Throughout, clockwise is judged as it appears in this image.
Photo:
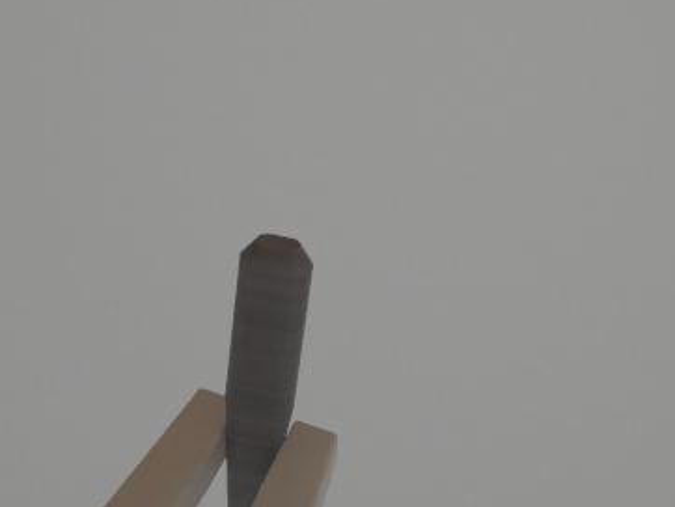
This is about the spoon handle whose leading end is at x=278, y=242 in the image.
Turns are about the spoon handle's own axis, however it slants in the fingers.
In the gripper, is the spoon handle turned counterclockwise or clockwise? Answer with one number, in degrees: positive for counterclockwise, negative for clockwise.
+9.8

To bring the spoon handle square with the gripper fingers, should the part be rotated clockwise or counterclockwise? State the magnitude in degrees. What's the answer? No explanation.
9.8° clockwise
